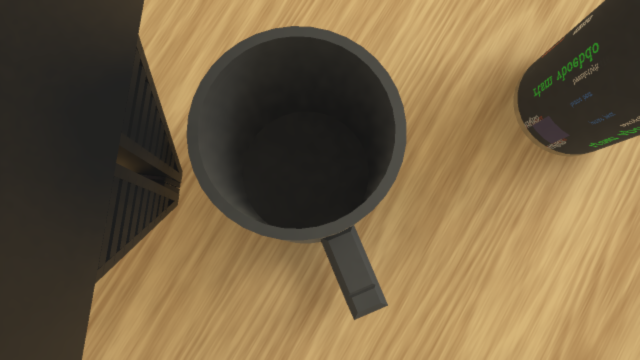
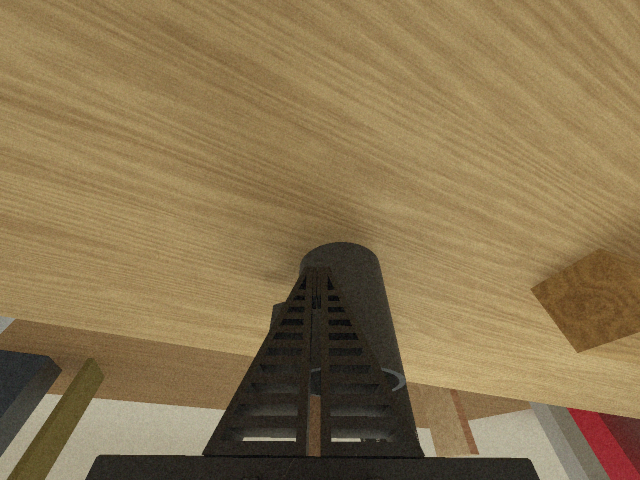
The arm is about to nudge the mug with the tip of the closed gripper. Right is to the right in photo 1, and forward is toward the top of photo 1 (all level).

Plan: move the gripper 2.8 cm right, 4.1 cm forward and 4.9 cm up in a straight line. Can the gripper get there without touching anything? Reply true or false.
false
